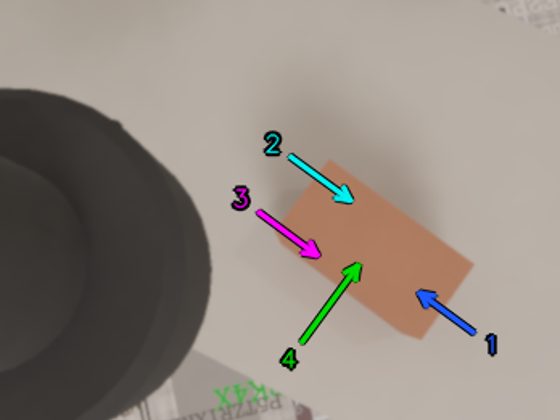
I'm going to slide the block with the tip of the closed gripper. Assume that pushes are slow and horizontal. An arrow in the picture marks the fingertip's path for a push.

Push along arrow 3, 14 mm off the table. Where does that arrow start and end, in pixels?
From (259, 212) to (317, 255)

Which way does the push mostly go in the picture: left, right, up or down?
right

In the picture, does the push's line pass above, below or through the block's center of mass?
Below it

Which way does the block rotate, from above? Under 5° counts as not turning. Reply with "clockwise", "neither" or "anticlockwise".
anticlockwise
